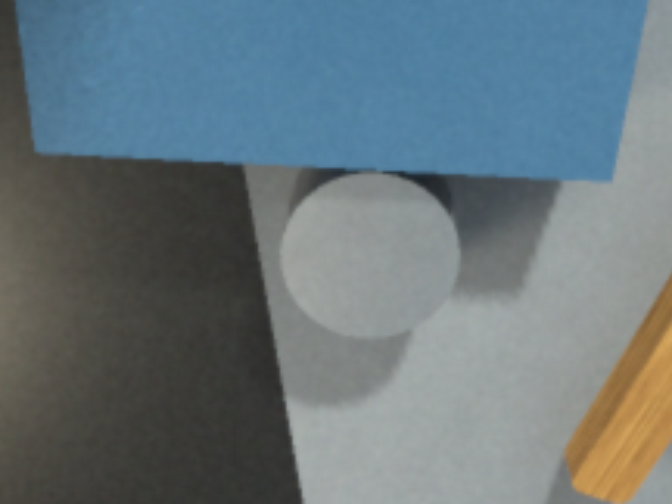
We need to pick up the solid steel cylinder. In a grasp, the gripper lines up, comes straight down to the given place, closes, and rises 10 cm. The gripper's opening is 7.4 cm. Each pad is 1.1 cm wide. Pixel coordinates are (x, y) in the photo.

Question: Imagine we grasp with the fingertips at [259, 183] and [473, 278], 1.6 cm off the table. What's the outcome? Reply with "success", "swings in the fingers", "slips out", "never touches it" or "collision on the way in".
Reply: success
